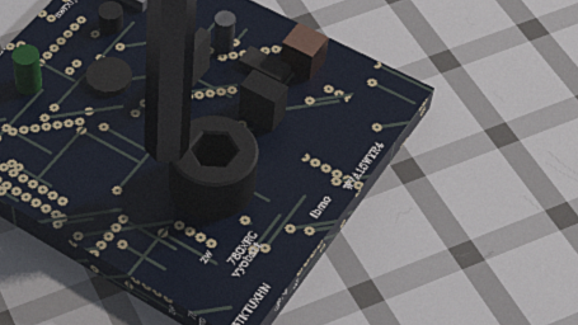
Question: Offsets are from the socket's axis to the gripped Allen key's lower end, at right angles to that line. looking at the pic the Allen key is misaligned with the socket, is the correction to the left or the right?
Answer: to the right
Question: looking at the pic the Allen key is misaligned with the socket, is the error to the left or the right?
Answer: to the left
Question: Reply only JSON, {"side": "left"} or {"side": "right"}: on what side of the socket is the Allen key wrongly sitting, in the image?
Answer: {"side": "left"}
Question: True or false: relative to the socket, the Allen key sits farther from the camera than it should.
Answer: False
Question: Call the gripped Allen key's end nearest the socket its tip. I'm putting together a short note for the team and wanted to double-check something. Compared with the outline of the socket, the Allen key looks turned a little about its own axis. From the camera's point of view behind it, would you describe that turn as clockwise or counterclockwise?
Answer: Counterclockwise
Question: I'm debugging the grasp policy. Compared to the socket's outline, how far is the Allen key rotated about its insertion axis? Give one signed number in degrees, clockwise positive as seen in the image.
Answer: -8°
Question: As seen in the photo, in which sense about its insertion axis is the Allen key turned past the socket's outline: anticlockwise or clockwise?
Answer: anticlockwise
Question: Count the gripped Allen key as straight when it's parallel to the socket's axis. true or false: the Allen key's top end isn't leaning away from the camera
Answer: false
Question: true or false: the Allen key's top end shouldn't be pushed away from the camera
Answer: true
